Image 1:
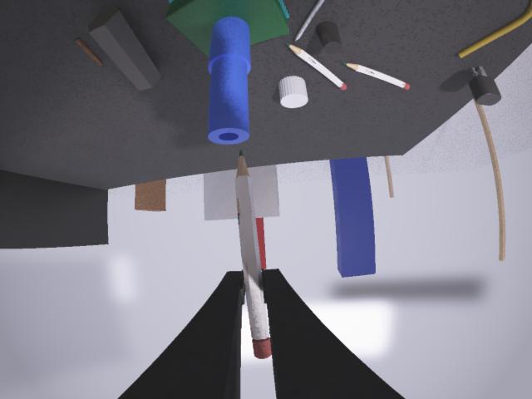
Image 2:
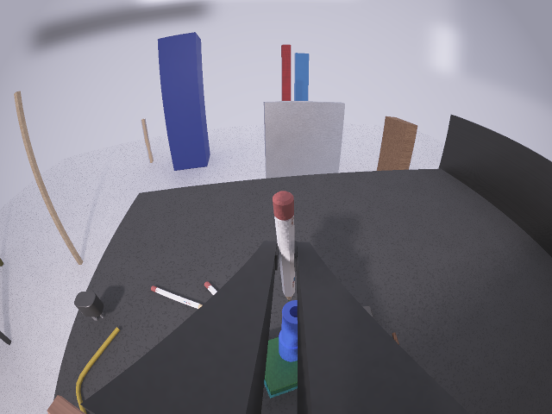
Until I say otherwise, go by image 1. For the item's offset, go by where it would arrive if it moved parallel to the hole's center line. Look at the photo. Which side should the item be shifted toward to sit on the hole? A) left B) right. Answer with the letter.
A
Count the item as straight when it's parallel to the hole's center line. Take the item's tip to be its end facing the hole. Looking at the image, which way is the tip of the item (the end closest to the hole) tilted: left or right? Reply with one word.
left
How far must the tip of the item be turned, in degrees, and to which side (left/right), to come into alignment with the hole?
2 degrees, right
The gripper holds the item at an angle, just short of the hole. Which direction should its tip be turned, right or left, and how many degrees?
Right, 2 degrees
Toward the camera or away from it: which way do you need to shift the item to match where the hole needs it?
Toward
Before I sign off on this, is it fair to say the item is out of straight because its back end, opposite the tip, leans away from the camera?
No
